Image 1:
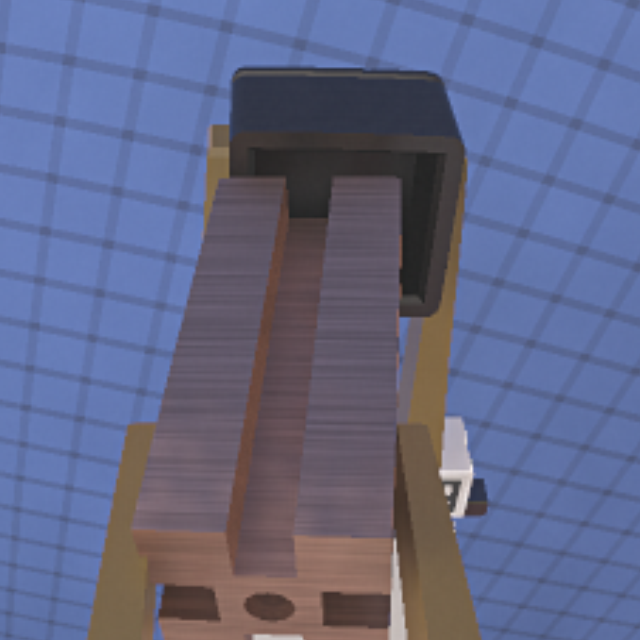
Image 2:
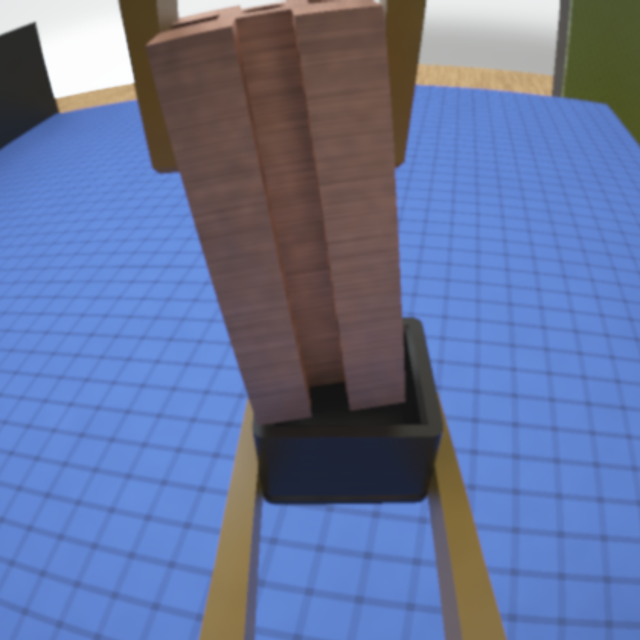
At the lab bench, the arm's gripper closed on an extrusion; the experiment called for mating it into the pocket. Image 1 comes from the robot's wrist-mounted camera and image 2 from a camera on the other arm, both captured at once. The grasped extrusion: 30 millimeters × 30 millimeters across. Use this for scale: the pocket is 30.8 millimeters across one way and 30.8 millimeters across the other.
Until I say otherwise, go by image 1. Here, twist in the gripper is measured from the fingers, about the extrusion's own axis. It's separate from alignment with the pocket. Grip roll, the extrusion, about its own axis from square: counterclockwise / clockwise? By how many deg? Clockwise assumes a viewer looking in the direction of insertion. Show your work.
Across its leading end, its midline runs from [228, 249] to [400, 250]
Square in the fingers, that would run from [227, 242] to [399, 257]
So it's rolled about 6° counterclockwise
Final answer: counterclockwise, 6°
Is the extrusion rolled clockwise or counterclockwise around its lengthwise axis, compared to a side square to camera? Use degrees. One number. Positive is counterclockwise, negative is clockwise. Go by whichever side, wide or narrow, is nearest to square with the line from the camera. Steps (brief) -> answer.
Across its leading end, its midline runs from [228, 249] to [400, 250]
Square to the camera, that would run from [228, 239] to [399, 260]
So it's rolled about 8° counterclockwise
Final answer: 8
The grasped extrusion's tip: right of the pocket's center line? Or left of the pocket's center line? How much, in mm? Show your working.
Leading end at [313, 249], pocket at [341, 230]
Gap along the axis ≈ 3.7 mm
Pushed straight in, it lands at [312, 237]
Its miss has a component of 29.7 px left
Scale that way ≈ 5.69 px/mm
Offset = 29.7 / 5.69 = 5.2 mm
Final answer: left, 5.2 mm
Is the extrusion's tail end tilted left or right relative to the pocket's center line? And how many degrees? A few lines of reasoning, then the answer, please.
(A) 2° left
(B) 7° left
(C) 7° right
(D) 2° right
Leading end at [313, 249]
50 mm back along its center line: [286, 466]
If it were straight, that would be at [330, 464]
The difference has a component of 43.6 px left
At about 7.21 px/mm, that's 43.6 / 7.21 = 6.0 mm
Its tail end leans asin(6.0 / 50) = 7° that way, so its leading end points right
Final answer: B
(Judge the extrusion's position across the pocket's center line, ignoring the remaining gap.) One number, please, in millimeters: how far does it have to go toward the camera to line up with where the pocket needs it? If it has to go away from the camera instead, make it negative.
+0.9 mm
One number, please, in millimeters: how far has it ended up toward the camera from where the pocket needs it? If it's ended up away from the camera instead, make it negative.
-0.9 mm
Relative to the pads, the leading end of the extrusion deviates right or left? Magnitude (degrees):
right, 7°
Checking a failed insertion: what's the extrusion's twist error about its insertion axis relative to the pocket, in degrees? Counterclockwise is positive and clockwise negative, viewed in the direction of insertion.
6°
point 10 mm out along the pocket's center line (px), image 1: [345, 264]
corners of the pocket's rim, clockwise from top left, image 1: [255, 154], [439, 158], [418, 299], [252, 297]
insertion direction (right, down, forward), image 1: [-0.03, -0.74, 0.67]
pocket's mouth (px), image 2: [345, 369]
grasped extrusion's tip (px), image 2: [323, 362]
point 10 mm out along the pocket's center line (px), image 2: [347, 335]
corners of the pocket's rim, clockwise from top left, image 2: [281, 327], [406, 327], [422, 420], [273, 421]
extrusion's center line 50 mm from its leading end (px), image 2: [286, 145]
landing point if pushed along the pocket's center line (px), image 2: [323, 375]
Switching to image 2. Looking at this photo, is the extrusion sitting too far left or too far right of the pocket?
It's sitting too far left.
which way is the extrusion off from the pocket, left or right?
left
